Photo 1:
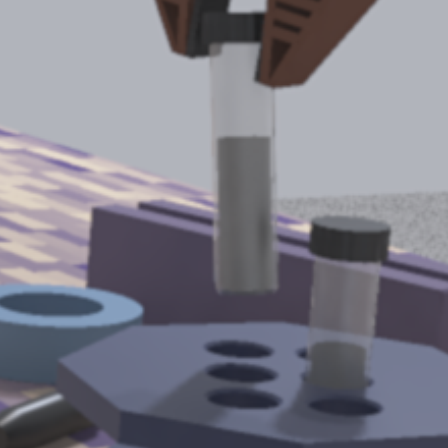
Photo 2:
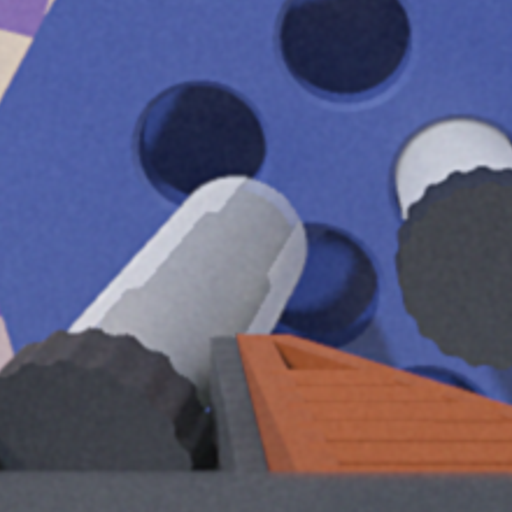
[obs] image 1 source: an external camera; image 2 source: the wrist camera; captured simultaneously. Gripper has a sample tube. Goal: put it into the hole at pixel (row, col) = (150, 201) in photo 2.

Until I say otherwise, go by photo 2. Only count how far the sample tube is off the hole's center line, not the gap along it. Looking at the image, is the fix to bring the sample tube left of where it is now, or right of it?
The fix is to bring it left.
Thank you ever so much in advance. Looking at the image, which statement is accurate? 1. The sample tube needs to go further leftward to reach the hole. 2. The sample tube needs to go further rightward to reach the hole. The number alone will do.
1
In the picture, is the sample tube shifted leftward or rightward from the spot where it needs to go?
It's shifted rightward.
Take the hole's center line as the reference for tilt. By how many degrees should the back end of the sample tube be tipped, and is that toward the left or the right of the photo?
8°, toward the right.
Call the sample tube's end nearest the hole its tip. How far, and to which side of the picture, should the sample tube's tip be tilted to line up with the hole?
8° to the left
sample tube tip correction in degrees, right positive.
-8
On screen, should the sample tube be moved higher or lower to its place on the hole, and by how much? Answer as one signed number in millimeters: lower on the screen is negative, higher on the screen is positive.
+5.8 mm
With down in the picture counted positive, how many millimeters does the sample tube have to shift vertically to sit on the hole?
-5.8 mm
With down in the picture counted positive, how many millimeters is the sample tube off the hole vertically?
5.8 mm
